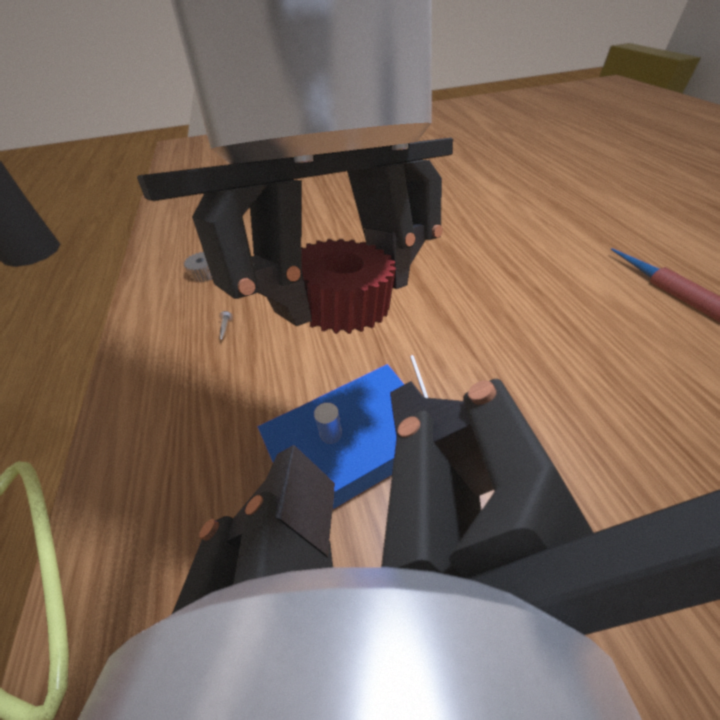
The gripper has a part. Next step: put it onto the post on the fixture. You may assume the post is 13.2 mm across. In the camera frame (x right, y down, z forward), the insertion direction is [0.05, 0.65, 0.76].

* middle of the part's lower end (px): (341, 302)
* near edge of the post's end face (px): (327, 423)
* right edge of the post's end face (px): (338, 410)
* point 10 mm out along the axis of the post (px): (323, 402)
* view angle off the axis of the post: 33°
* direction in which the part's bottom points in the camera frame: [-0.06, 0.72, 0.69]
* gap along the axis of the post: 73.8 mm

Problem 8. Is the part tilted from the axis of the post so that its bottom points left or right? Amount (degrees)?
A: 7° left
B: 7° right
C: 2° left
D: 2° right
A

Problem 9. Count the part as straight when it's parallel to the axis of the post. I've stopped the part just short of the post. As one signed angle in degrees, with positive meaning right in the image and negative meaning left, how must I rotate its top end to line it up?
-7°

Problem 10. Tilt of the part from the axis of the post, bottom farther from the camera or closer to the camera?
closer

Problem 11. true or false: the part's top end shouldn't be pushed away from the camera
true
